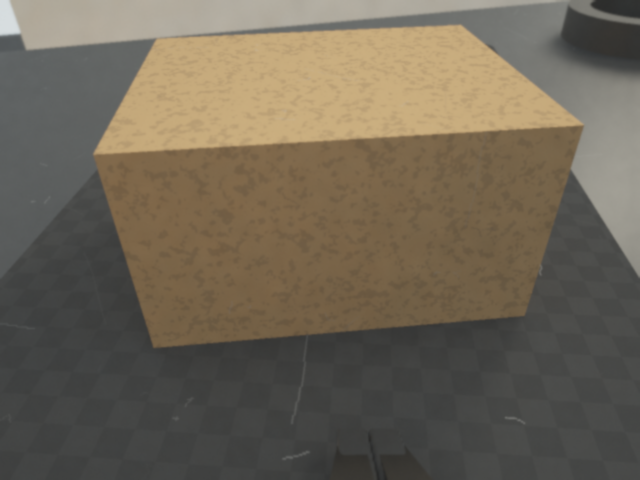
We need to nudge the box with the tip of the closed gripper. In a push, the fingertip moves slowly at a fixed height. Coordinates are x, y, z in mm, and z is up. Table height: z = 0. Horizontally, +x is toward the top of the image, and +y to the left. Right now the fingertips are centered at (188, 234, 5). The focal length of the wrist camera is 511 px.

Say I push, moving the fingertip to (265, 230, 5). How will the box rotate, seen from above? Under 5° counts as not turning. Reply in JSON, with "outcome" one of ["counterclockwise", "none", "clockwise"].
{"outcome": "counterclockwise"}
